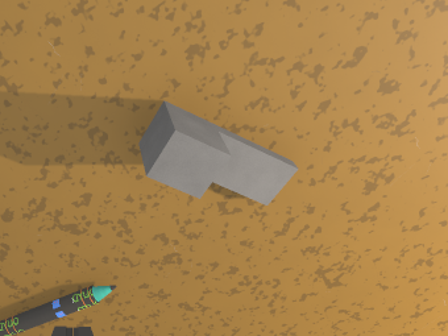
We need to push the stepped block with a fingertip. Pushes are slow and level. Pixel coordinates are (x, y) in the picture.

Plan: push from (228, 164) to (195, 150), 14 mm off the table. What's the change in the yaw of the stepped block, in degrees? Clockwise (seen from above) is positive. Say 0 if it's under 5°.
0
